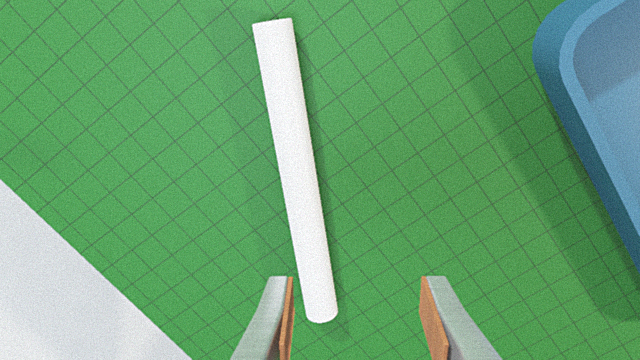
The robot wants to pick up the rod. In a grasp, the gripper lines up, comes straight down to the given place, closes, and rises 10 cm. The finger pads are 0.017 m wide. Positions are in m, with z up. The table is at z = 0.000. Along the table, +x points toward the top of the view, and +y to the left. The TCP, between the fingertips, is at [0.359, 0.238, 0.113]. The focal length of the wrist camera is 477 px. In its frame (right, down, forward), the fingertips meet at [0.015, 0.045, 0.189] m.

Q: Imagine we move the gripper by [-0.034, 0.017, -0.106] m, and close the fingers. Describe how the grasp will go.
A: It's held firmly, and lifts cleanly.
